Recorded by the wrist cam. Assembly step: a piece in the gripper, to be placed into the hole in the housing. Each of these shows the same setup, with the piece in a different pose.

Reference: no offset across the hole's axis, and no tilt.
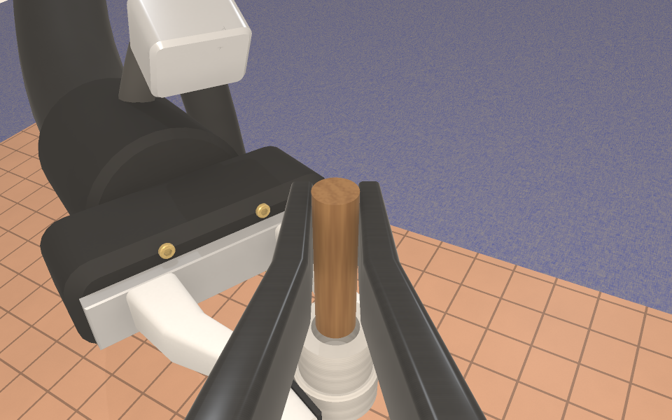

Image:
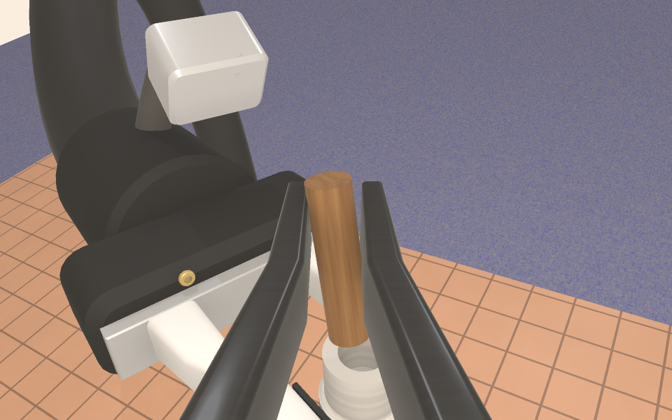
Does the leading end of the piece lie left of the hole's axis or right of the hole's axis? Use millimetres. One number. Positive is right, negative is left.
-2.9
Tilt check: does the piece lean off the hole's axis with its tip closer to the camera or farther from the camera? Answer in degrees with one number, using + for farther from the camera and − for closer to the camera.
-9
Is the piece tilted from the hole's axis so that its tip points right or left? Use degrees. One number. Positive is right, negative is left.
6
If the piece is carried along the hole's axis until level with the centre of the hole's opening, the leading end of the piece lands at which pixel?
(349, 351)
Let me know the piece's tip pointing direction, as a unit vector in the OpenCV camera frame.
[0.12, 0.90, 0.42]
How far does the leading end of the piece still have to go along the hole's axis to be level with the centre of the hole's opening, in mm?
5.7 mm

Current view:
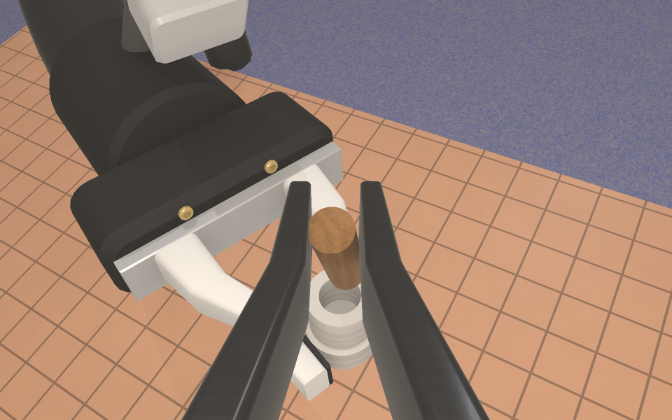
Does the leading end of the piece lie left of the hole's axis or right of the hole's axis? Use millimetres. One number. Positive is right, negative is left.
1.9
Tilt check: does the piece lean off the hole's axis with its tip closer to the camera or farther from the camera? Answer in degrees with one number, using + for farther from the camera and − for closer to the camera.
21
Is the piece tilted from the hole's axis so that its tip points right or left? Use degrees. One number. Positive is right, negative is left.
4
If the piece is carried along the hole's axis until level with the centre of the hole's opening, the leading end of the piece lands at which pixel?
(346, 292)
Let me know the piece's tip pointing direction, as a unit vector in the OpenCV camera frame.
[0.09, 0.33, 0.94]
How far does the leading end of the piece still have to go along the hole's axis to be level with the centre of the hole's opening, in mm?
10.2 mm

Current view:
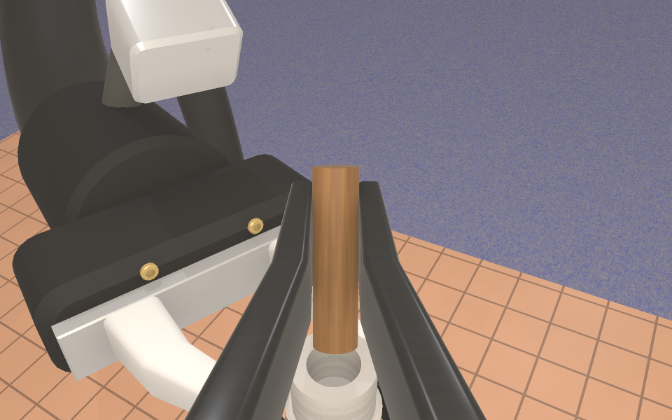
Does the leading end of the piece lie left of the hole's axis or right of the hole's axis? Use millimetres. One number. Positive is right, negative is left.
0.3
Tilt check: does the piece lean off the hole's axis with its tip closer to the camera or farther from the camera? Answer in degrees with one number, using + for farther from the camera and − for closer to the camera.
-28
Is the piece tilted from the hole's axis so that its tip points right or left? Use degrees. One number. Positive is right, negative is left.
0
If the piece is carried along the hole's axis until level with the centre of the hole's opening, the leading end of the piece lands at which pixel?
(335, 352)
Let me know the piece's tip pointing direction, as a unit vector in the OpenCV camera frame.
[0.00, 0.99, 0.14]
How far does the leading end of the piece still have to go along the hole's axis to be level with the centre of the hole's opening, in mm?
2.5 mm

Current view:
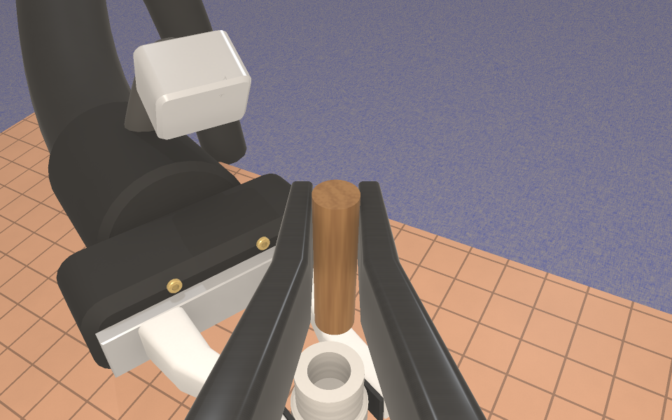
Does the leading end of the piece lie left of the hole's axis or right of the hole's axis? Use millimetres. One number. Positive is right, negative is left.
1.4
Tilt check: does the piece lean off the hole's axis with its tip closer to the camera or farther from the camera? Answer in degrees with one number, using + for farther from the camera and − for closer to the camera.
0
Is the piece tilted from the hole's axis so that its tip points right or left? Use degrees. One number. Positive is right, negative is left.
-1
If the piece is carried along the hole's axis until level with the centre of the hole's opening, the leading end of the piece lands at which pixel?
(334, 371)
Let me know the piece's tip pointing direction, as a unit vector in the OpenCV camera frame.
[-0.01, 0.77, 0.63]
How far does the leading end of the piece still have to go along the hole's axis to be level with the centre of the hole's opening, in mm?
21.3 mm
